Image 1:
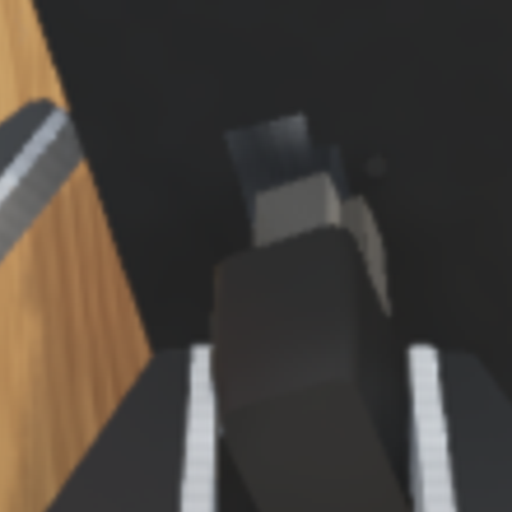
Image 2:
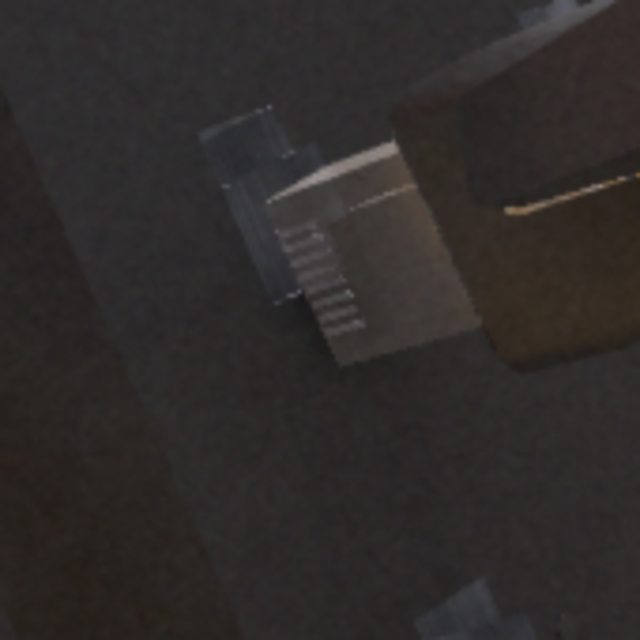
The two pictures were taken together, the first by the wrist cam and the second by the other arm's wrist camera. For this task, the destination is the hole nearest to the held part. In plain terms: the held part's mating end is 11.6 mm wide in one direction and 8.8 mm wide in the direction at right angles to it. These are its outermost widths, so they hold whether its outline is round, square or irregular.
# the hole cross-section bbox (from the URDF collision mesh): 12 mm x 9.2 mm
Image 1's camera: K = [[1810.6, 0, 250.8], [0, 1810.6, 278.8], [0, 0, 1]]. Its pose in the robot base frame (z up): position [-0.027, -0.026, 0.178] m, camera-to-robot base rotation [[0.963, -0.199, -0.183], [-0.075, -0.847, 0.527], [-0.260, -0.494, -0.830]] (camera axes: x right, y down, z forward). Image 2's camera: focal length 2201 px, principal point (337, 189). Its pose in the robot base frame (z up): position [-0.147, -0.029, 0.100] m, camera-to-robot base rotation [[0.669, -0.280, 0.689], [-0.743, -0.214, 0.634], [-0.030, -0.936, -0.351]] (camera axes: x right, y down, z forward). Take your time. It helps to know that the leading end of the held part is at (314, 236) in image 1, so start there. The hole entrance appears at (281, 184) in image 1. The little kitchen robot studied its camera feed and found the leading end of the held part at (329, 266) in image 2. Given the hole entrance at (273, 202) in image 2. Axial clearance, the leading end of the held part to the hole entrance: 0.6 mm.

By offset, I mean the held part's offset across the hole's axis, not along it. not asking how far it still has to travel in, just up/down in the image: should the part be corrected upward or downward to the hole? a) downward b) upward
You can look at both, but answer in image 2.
b
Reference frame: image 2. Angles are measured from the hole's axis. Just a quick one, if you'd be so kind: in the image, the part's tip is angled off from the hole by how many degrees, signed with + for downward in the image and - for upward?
-3.6°
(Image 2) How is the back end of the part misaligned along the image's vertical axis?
Tilted down
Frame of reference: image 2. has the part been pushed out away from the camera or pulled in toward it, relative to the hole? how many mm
pushed out away from the camera, 2 mm
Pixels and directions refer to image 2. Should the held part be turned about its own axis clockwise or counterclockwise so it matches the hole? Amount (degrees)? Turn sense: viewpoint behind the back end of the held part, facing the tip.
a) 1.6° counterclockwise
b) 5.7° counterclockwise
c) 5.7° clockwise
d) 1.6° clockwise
c
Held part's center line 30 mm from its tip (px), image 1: (319, 437)
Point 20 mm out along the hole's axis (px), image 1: (267, 294)
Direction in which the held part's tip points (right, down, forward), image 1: [0.02, -0.52, 0.85]
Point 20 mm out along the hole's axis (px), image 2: (479, 102)
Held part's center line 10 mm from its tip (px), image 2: (437, 230)
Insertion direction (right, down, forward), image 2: [-0.62, 0.30, 0.72]
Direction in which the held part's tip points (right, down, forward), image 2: [-0.67, 0.25, 0.70]
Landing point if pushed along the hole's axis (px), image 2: (323, 269)
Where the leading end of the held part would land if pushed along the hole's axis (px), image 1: (314, 233)
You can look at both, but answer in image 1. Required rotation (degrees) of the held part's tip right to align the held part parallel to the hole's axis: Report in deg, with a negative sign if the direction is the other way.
+3.2
